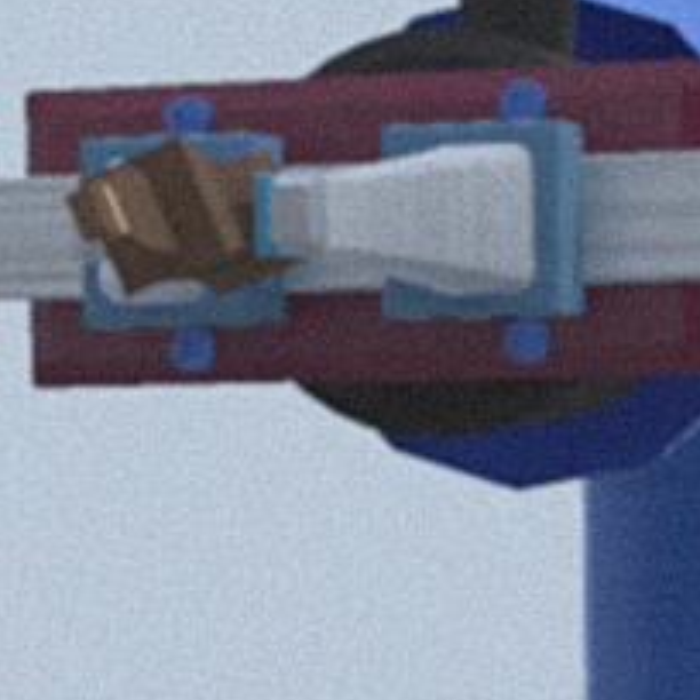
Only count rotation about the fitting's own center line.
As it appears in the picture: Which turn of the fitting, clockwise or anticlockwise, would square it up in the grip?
Clockwise
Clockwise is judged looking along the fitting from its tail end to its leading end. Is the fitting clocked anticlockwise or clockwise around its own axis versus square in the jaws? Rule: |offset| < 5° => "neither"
Clockwise
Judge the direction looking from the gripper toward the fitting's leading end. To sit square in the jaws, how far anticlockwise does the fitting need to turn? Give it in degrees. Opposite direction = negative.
22.0
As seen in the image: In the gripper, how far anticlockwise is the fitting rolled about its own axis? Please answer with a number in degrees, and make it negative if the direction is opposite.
22.0
